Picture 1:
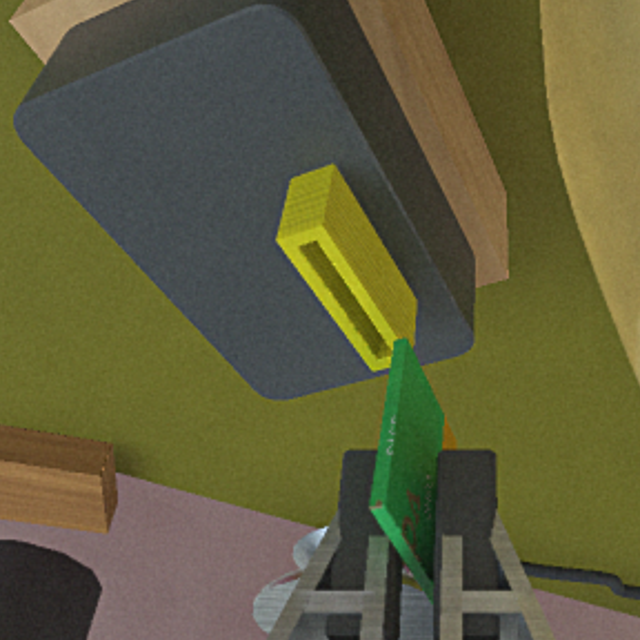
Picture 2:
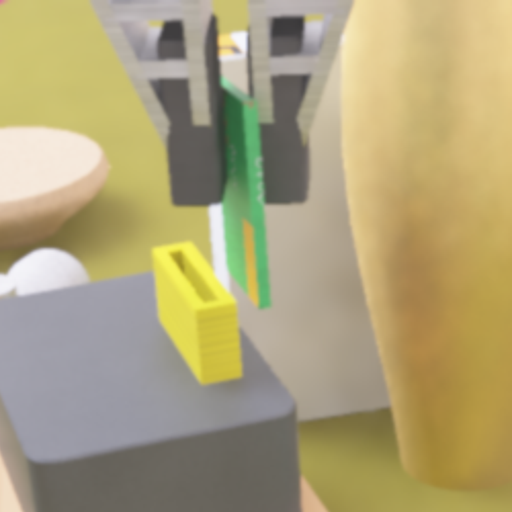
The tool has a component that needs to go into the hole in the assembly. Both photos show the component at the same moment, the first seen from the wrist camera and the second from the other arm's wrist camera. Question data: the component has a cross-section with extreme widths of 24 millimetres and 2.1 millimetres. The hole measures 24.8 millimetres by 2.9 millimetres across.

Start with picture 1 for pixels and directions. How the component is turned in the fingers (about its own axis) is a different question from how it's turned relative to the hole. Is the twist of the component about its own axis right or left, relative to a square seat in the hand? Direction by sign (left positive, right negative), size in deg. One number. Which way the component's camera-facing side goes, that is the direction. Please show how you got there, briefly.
Across its leading end, its midline runs from (421, 394) to (433, 391)
Square in the fingers, that would run from (421, 393) to (434, 393)
So it's rolled about 18° left
So: +18
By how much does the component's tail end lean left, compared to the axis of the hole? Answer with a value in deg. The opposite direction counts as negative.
+2
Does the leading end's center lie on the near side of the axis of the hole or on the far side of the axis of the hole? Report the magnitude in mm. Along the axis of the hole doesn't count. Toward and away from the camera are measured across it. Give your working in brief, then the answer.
Picture 1: leading end at (427, 393), hole at (349, 305)
Picture 2: leading end at (248, 288), hole at (192, 274)
Let g be the gap along the axis, d the offset away from picture 1's camera, and s the offset to the right in picture 1
s ≈ 13.2 mm
In picture 1 it looks 11.7 mm out along the axis: 0.71 g + 0.7 d - 0.05 s = 11.7
In picture 2 it looks -3.0 mm out along the axis: 0.92 g - 0.37 d - 0.11 s = -3.0
Solving: g = 3.8 mm, d = 13.8 mm
So: 13.8 mm to the far side
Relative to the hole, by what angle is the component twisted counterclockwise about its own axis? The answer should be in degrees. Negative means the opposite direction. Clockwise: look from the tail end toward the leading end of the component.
-4
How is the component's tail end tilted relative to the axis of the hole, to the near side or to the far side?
Near side
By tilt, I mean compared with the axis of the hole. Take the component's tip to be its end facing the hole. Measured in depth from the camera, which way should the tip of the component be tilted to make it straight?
Toward the camera
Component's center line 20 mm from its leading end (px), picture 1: (418, 490)
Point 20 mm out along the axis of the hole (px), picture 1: (334, 412)
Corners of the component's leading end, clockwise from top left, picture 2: (226, 270), (238, 268), (271, 308), (258, 309)
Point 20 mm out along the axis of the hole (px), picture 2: (182, 162)
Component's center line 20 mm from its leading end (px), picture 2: (238, 165)
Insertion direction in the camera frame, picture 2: [0.07, 0.83, 0.55]
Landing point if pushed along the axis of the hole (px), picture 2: (249, 310)
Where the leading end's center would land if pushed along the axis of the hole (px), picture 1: (428, 375)
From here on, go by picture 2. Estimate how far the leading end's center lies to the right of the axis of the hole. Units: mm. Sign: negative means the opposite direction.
+9.1
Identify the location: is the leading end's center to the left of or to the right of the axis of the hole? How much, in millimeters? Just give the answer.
9.1 mm right
